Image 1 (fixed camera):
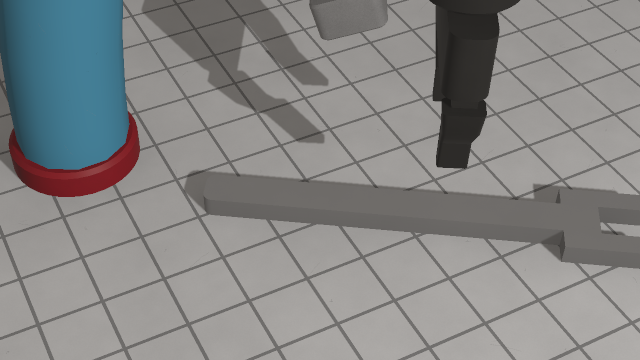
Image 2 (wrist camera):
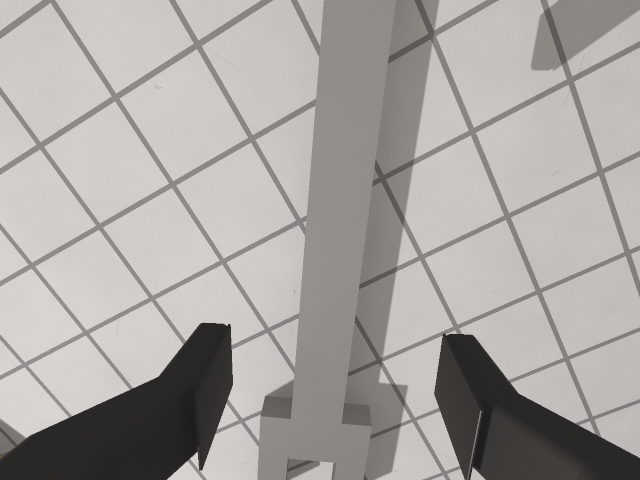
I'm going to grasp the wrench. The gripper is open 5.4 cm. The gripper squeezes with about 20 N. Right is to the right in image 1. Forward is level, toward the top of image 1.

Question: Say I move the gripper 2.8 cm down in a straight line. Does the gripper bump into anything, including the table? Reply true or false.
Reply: false
